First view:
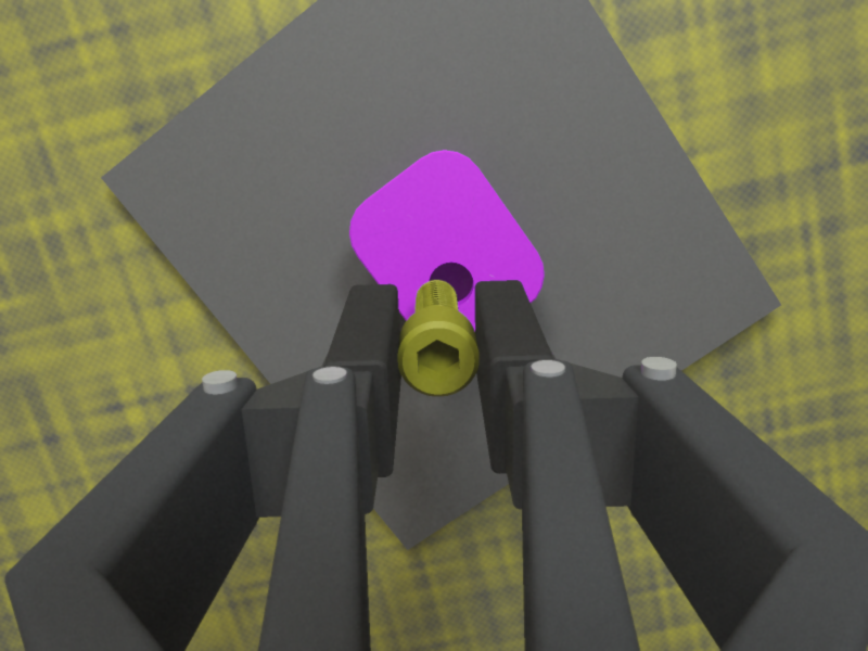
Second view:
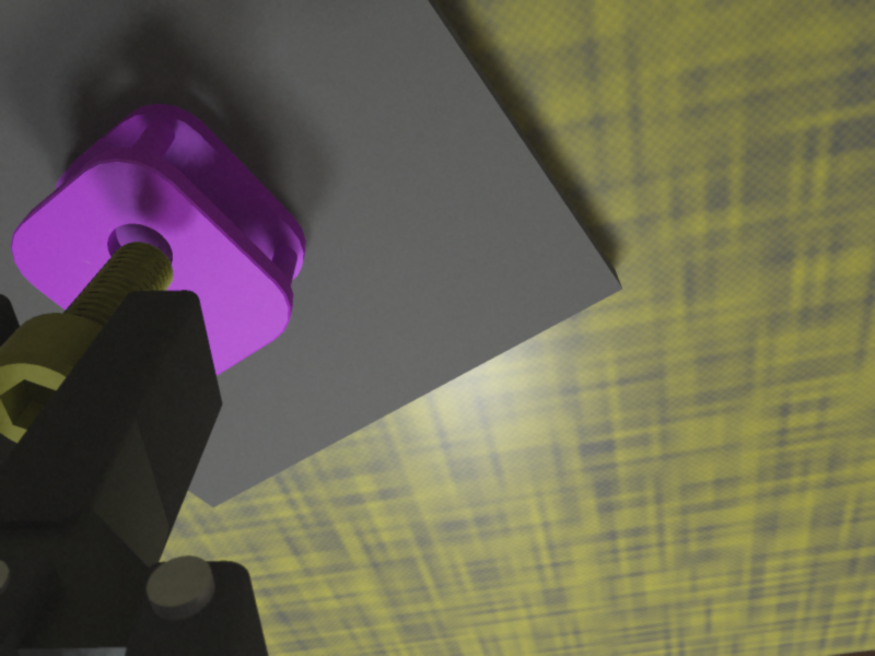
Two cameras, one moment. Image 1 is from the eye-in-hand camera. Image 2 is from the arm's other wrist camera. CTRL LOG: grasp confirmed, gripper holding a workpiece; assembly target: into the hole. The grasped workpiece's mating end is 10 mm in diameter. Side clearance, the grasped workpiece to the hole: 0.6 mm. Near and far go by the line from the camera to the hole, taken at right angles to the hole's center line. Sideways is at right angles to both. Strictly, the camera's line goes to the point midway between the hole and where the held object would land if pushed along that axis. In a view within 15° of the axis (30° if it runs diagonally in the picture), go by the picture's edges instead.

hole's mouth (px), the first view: (451, 284)
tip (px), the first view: (436, 299)
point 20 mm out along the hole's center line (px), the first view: (452, 301)
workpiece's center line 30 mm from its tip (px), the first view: (438, 346)
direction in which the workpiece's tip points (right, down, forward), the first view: [-0.01, -0.34, 0.94]
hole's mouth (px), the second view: (140, 251)
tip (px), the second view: (144, 267)
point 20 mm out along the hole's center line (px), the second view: (100, 320)
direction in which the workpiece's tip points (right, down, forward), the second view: [0.00, -0.53, 0.85]
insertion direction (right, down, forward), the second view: [-0.02, -0.62, 0.79]
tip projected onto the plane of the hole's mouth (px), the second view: (158, 241)
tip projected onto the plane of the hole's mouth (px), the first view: (436, 292)
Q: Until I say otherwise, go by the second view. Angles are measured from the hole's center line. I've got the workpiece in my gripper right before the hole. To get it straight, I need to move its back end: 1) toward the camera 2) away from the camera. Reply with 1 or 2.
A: 2
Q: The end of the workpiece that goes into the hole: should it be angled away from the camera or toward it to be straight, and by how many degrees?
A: Toward the camera, 5°
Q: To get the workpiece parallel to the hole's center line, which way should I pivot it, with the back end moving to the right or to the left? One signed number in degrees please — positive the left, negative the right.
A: -4
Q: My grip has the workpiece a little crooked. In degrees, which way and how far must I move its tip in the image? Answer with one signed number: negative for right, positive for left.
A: 4°
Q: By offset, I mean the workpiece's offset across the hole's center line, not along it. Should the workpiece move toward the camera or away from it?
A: away
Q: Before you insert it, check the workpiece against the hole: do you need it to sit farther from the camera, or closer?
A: Farther
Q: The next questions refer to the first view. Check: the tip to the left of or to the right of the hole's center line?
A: left
